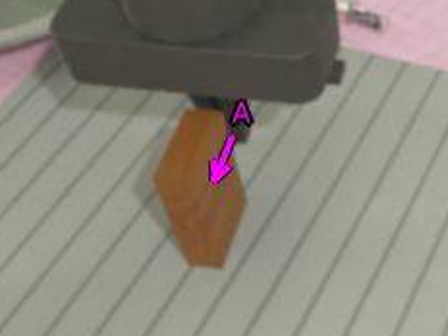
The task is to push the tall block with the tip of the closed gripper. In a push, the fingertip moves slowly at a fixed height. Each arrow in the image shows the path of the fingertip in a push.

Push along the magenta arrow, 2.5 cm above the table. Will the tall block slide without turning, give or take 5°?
Yes.
